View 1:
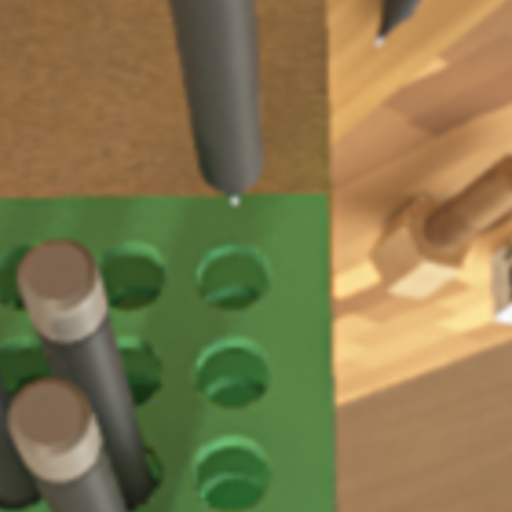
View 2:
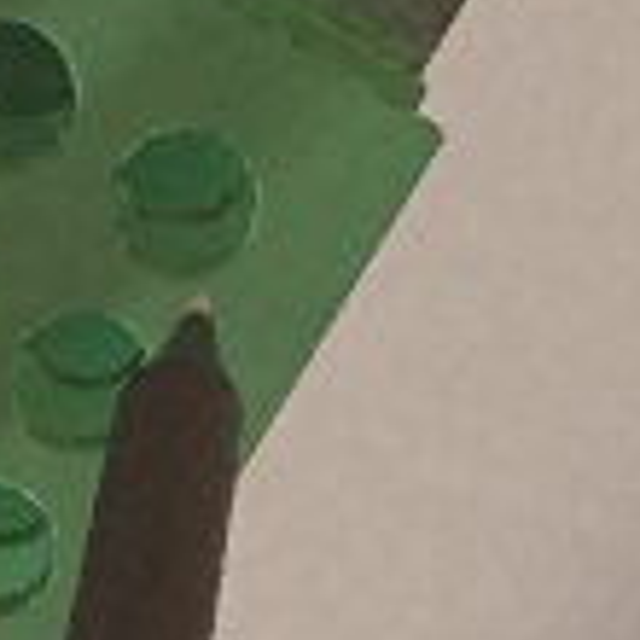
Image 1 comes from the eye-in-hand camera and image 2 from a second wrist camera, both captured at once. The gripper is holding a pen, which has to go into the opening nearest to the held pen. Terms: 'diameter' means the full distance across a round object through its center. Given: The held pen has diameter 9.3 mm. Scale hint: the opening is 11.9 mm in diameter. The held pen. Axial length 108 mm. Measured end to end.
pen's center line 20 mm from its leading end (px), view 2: [178, 425]
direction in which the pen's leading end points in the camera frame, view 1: [0.03, 0.21, 0.98]
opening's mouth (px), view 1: [232, 275]
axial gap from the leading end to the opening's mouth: 26.9 mm
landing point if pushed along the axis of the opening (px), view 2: [196, 210]
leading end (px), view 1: [234, 200]

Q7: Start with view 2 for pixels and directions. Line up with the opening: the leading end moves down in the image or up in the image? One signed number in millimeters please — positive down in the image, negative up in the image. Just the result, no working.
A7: -0.5

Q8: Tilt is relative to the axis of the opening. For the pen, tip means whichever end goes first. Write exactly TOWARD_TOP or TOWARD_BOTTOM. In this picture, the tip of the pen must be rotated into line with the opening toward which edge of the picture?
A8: TOWARD_BOTTOM

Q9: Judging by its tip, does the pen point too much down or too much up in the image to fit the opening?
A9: up
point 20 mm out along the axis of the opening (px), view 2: [186, 269]
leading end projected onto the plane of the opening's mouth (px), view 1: [239, 274]
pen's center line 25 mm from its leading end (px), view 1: [228, 147]

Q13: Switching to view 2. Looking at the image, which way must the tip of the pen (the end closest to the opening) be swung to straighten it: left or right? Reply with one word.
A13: left
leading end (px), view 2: [201, 300]
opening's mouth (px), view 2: [184, 204]

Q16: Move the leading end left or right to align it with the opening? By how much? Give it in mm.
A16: left, 1.1 mm

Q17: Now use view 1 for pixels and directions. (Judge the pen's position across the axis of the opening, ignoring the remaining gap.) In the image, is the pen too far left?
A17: No
